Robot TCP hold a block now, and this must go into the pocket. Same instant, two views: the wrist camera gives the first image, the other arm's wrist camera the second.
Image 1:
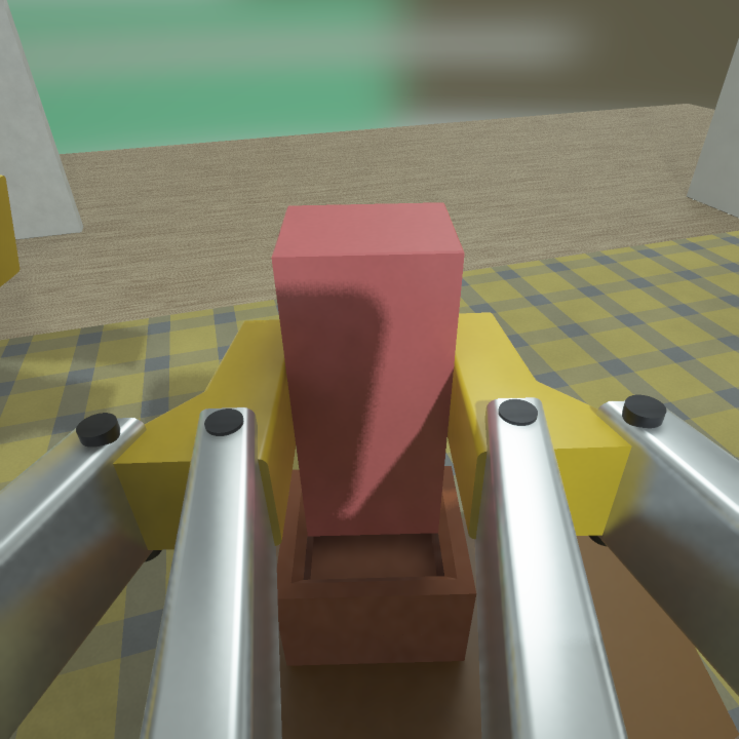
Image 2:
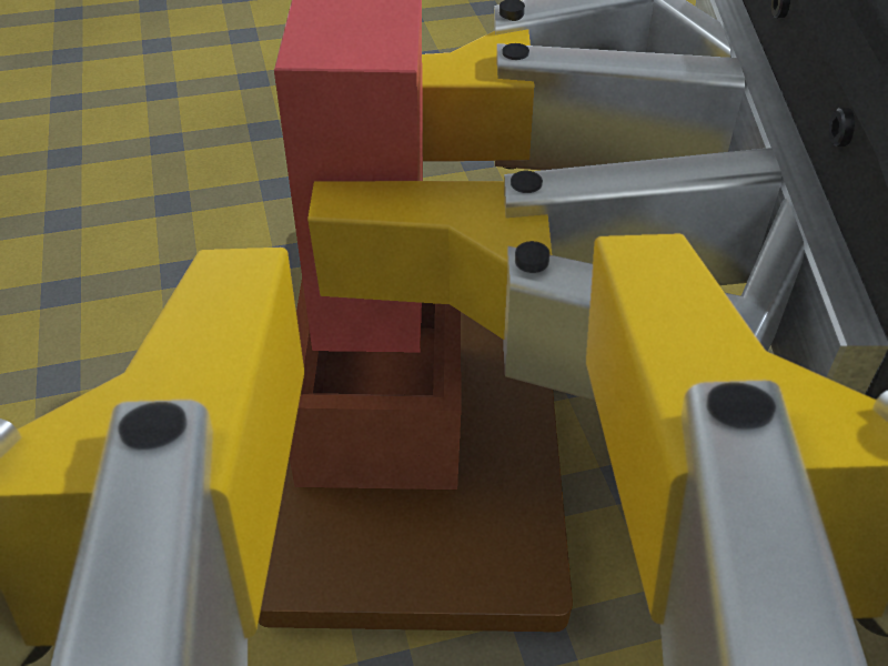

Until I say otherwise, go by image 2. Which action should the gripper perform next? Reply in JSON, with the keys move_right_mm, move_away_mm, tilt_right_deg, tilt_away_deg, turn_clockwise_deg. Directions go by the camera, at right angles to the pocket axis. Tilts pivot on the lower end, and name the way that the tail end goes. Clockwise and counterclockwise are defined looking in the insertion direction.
{"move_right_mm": 0.9, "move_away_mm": -0.1, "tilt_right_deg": 0, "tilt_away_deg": 0, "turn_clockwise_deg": 0}
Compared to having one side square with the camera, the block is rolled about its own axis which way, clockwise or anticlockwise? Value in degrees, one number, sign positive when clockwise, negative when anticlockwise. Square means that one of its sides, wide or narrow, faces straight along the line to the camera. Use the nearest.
+6
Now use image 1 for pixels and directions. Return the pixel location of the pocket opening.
(372, 524)
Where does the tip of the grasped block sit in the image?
(371, 496)
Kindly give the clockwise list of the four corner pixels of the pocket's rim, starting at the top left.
(310, 485), (432, 482), (445, 569), (302, 573)
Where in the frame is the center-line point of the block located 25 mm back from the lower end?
(370, 399)
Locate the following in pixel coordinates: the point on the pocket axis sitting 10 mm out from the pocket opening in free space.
(372, 492)
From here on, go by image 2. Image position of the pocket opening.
(376, 332)
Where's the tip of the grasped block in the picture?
(370, 303)
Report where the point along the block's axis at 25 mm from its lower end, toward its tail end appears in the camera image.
(363, 198)
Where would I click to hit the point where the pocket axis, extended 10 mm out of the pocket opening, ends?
(374, 295)
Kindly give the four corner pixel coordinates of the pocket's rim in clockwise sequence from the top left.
(326, 282), (435, 284), (433, 388), (311, 386)
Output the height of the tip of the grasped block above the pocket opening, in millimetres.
7.9
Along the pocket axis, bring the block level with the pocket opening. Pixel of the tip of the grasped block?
(372, 332)
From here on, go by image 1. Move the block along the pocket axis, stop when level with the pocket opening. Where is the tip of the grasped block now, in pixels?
(372, 521)
